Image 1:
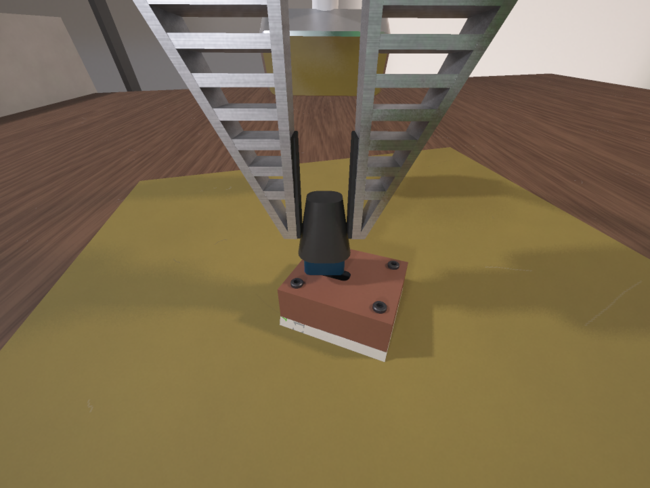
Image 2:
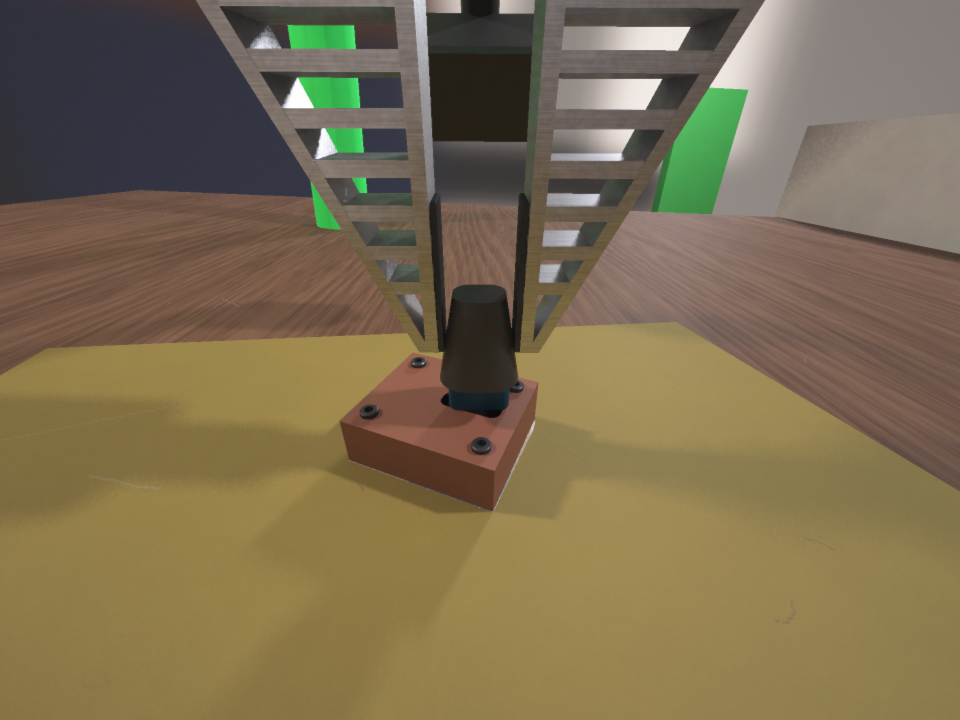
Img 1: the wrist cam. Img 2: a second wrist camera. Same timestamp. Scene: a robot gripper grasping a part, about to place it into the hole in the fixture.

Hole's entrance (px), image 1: [329, 271]
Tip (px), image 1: [324, 271]
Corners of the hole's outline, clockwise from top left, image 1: [313, 262], [352, 272], [347, 282], [306, 271]
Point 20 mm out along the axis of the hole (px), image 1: [330, 229]
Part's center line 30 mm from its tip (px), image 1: [324, 204]
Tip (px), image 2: [479, 404]
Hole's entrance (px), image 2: [471, 404]
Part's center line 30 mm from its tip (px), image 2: [479, 305]
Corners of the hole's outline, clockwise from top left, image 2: [447, 390], [505, 405], [497, 420], [437, 403]
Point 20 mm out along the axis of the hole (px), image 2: [470, 342]
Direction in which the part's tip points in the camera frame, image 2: [0.00, 0.84, 0.54]
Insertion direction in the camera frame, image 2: [0.00, 0.84, 0.54]
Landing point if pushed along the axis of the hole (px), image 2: [479, 404]
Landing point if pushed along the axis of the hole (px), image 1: [324, 271]
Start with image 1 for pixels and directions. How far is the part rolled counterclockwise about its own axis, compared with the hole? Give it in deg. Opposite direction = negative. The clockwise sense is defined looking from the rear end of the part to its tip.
23
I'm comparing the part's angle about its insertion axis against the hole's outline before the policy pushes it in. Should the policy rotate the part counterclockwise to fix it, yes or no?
No.
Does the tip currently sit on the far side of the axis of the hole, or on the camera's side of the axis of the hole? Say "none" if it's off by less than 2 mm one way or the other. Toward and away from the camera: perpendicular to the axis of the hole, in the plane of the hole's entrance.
none
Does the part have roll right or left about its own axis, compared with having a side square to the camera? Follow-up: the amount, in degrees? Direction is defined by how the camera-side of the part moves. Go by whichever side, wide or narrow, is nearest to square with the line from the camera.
0 degrees
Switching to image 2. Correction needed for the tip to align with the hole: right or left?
Left
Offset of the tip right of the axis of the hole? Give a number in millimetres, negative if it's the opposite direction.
2
